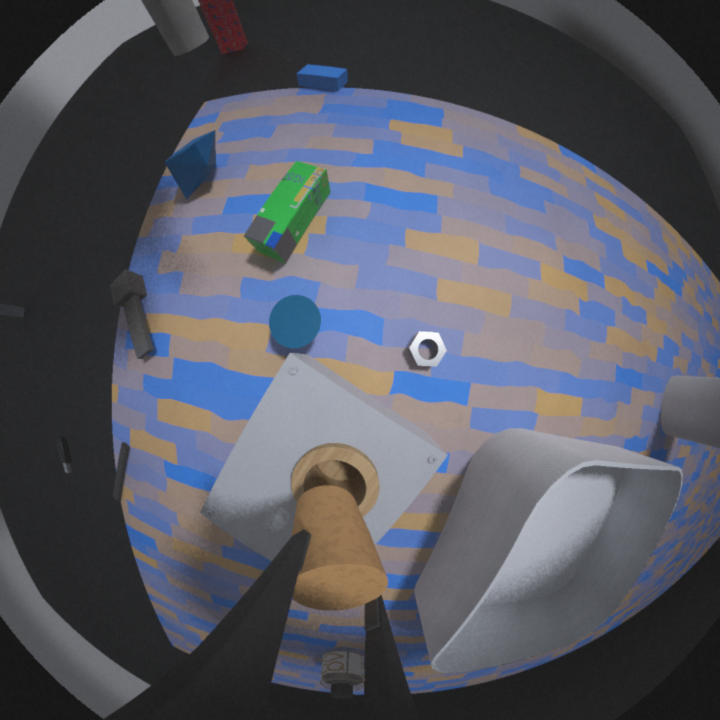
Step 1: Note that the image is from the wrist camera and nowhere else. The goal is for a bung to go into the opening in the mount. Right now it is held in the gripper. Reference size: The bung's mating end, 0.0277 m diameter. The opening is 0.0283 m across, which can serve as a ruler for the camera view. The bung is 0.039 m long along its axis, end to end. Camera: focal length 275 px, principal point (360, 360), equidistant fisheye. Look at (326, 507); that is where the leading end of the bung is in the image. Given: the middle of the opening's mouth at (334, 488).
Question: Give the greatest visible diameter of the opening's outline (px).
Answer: 63

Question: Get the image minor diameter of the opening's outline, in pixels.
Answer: 54

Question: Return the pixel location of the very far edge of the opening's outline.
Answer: (329, 513)

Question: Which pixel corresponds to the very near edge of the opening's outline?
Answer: (340, 460)

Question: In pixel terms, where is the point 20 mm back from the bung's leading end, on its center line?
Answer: (331, 545)

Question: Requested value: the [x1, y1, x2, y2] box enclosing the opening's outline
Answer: [303, 459, 366, 514]

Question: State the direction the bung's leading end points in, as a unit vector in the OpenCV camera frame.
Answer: [-0.18, -0.21, 0.96]

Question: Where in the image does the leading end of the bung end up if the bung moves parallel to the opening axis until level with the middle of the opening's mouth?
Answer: (330, 490)

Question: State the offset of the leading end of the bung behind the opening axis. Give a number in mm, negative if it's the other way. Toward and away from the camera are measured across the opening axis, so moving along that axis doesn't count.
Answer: 1.6

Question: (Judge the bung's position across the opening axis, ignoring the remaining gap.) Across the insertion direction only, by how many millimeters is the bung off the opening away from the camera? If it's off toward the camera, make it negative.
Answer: +1.6 mm

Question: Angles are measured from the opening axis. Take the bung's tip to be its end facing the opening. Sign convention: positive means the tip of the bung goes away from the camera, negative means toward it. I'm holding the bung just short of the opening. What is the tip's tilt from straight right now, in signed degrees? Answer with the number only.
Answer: -10

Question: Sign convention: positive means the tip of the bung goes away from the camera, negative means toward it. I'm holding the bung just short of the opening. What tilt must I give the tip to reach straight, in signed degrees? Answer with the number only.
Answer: 10

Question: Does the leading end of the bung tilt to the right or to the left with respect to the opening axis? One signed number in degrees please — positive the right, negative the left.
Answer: -13
